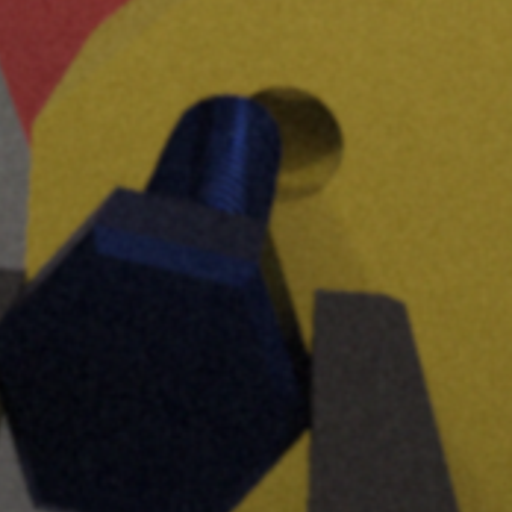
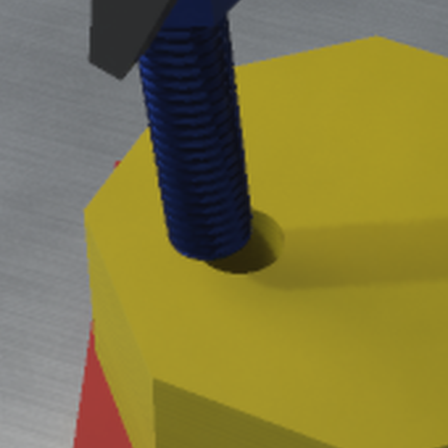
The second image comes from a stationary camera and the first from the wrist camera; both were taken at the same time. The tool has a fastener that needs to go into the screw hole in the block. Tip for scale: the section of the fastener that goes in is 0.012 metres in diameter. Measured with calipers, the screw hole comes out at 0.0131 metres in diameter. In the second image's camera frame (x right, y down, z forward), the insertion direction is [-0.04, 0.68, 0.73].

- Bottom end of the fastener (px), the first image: (226, 148)
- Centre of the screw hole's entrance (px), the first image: (283, 144)
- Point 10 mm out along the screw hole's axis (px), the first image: (277, 185)
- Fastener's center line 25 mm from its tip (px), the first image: (195, 241)
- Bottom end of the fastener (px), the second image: (210, 232)
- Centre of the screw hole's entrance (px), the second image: (238, 240)
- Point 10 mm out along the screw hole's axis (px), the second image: (239, 189)
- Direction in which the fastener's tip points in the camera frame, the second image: [0.06, 0.70, 0.71]
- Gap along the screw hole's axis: 6.0 mm
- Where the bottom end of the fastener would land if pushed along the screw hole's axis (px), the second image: (211, 262)
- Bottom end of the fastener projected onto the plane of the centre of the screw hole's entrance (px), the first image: (232, 125)
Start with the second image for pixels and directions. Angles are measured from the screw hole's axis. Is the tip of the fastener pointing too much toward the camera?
Yes
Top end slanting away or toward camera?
away
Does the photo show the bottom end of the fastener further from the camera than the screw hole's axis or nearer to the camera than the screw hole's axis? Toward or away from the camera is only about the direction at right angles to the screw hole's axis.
Nearer
